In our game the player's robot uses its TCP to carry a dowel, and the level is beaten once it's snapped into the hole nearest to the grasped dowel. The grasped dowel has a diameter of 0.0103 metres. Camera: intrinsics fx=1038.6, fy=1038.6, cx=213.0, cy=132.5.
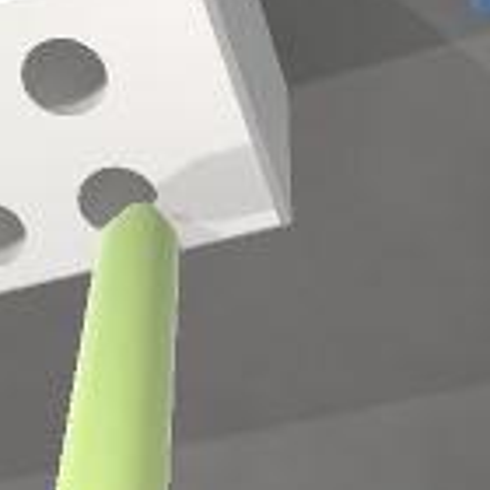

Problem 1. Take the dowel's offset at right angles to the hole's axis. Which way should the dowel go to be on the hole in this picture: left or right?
left

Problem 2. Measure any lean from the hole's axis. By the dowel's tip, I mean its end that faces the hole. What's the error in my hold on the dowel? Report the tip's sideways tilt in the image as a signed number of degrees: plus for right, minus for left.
-3°

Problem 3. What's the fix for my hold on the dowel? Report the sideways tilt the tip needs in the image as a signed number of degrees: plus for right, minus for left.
3°

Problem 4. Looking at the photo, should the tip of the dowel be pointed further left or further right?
It should be pointed further right.
